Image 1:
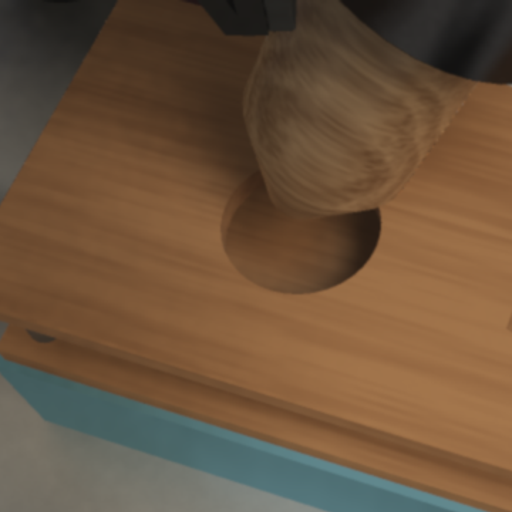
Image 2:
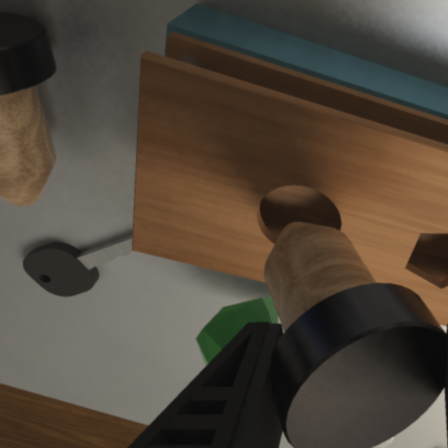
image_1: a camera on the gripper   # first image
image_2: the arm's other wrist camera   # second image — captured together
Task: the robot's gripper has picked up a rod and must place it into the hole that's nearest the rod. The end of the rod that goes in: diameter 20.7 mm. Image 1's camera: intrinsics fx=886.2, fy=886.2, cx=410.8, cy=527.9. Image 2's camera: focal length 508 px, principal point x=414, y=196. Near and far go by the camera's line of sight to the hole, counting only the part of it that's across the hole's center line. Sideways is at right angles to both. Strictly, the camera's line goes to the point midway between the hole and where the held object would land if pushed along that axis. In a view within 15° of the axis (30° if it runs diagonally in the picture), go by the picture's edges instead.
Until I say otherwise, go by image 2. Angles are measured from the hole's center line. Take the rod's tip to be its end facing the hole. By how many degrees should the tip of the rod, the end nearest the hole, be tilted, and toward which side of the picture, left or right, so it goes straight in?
25° to the right
